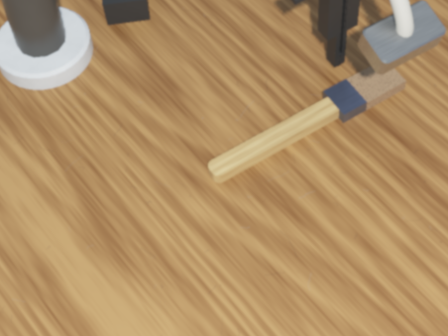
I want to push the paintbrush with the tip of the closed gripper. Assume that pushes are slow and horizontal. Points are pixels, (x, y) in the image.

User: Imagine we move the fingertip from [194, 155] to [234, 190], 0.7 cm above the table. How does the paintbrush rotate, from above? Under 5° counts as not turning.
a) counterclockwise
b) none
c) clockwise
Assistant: a
